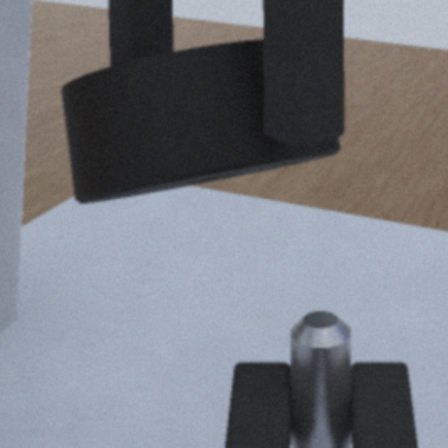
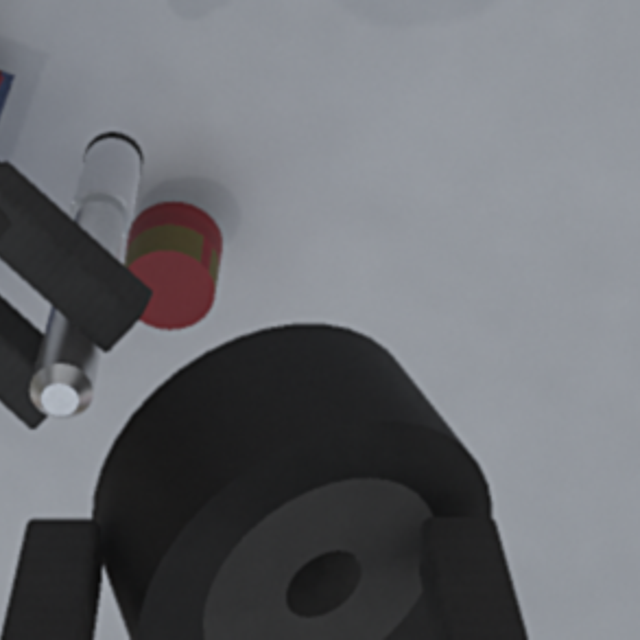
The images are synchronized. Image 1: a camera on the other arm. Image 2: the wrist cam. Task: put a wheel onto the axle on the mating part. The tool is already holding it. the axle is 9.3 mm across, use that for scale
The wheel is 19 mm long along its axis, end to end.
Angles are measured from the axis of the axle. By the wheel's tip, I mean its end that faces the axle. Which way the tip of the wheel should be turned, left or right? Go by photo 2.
It should be turned to the right.

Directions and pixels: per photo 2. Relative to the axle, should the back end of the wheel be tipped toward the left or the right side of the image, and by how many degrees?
Toward the left side, 23 degrees

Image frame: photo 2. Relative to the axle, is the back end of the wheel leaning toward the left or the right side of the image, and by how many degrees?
Toward the right side, 23 degrees

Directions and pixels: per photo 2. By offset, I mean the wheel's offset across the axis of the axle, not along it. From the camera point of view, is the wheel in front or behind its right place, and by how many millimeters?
In front, 3.5 mm

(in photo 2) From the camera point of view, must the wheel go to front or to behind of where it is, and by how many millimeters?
To behind, 3.5 mm

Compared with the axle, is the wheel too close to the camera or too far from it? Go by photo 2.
Too close

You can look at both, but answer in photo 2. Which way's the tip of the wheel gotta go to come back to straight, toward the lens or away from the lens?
Away

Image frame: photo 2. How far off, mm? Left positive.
-28.3 mm
